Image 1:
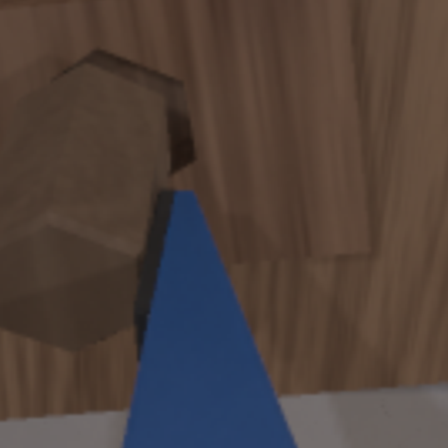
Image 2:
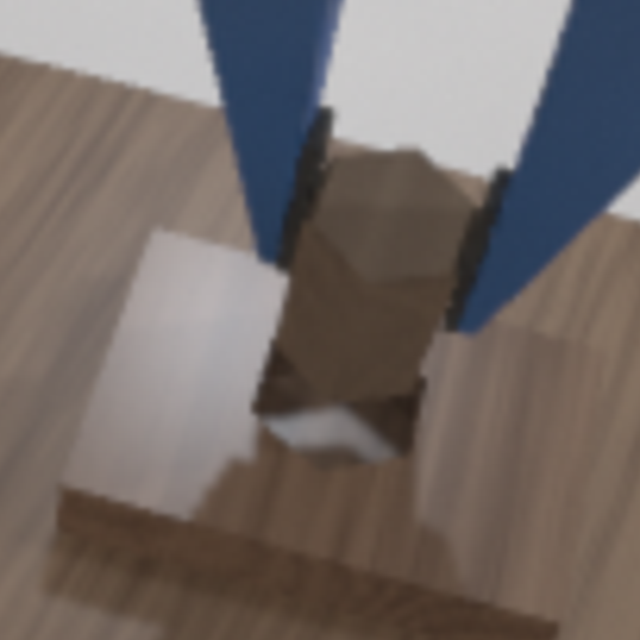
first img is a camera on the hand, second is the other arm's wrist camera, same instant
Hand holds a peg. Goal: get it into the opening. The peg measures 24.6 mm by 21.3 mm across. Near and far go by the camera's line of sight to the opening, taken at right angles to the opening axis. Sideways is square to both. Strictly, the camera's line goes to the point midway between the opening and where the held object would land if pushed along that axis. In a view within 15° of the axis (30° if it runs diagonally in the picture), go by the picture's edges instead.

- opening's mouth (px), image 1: (113, 128)
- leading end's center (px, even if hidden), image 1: (97, 127)
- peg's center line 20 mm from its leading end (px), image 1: (77, 216)
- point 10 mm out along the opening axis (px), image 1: (103, 160)
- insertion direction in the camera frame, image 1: [-0.01, -0.44, 0.90]
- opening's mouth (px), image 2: (340, 395)
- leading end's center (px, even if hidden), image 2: (353, 337)
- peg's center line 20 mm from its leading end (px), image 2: (376, 268)
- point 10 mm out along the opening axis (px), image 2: (352, 355)
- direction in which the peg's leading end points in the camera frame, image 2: [0.01, 0.48, 0.88]
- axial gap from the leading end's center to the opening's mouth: 8 mm
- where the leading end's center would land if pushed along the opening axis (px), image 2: (344, 369)
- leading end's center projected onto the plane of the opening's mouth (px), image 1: (105, 102)
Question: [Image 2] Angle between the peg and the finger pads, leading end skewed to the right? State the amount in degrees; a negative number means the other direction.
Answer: -1
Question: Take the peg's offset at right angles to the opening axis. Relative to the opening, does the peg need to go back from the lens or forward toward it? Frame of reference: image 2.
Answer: Forward toward the lens, 5 mm.
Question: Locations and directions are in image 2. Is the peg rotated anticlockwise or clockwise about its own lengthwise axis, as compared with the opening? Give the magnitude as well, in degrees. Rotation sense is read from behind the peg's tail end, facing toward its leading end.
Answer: clockwise, 5 degrees
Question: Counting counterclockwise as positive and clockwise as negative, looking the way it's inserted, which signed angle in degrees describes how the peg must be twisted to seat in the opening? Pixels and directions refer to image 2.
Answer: 5°
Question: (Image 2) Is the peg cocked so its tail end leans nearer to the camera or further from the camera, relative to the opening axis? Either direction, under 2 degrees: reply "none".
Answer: nearer
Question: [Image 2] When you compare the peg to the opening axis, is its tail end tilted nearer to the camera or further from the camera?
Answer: nearer
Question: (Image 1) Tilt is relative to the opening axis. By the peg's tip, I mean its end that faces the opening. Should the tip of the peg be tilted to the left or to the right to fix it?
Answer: The tip should be tilted to the right.
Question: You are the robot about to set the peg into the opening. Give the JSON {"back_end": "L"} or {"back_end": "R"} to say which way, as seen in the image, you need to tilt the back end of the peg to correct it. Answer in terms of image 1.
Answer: {"back_end": "L"}
